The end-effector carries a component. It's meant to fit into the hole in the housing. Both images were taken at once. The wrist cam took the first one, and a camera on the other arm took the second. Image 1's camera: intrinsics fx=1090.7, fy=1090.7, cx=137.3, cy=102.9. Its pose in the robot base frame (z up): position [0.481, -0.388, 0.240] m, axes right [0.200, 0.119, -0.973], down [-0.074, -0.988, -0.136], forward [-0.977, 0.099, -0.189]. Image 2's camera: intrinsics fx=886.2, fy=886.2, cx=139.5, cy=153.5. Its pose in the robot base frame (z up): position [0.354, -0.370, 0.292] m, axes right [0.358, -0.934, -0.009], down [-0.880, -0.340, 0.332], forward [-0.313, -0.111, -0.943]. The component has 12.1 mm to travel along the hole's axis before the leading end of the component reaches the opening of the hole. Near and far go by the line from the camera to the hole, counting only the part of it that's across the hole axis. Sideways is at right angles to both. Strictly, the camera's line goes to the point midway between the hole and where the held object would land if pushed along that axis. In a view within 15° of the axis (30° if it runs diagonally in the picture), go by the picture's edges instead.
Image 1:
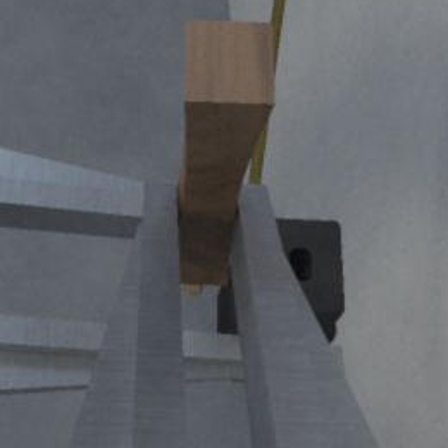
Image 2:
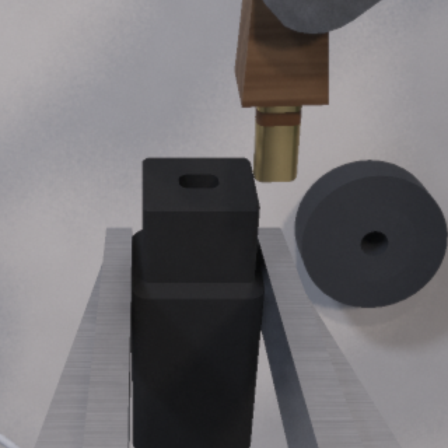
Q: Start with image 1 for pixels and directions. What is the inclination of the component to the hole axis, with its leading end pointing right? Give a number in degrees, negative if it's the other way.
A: +3
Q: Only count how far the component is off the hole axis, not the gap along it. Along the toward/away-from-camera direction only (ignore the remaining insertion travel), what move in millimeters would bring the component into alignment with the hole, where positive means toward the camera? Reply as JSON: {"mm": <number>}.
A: {"mm": -13.9}
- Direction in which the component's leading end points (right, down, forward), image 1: [-0.01, 0.47, 0.88]
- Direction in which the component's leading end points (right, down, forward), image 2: [0.03, 0.85, 0.53]
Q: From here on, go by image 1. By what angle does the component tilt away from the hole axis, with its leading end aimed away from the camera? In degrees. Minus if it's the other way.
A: -1
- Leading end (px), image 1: [192, 280]
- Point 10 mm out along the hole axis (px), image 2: [201, 116]
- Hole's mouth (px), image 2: [198, 181]
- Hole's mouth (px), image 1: [300, 264]
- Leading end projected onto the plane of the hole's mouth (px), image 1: [185, 303]
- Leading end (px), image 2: [274, 175]
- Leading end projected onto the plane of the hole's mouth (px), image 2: [267, 261]
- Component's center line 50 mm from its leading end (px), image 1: [218, 123]
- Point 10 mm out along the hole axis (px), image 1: [312, 244]
